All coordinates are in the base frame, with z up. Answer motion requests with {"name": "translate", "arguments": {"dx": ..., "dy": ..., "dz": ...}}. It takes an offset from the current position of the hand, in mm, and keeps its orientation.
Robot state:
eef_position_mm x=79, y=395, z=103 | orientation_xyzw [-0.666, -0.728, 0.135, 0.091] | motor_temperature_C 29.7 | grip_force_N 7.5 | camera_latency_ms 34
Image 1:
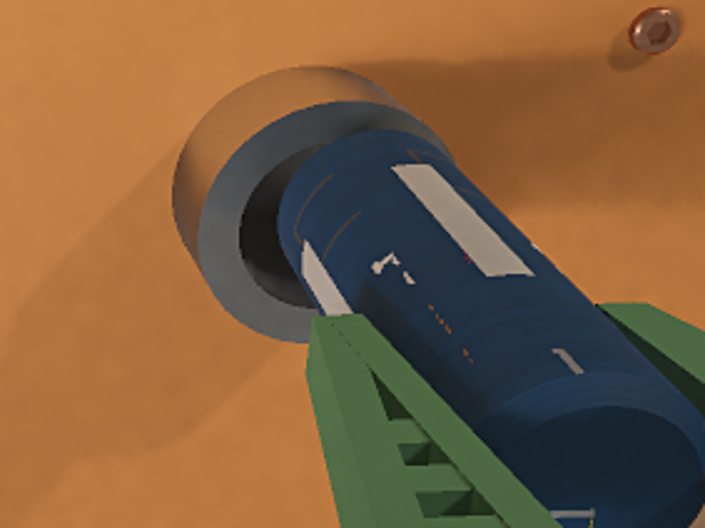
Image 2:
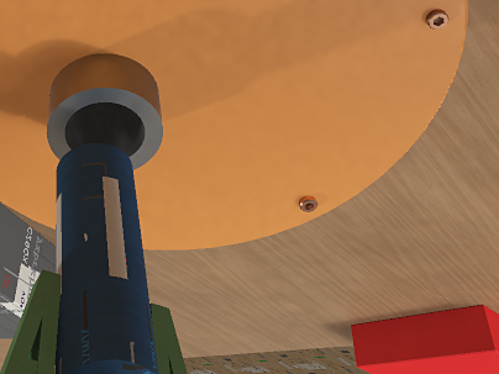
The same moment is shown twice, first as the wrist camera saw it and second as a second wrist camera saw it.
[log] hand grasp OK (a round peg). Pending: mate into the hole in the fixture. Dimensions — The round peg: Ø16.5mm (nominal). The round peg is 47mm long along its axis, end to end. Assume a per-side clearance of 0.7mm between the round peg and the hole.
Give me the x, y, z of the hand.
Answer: x=79, y=395, z=103

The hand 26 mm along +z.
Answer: {"name": "translate", "arguments": {"dx": 0, "dy": 0, "dz": 26}}
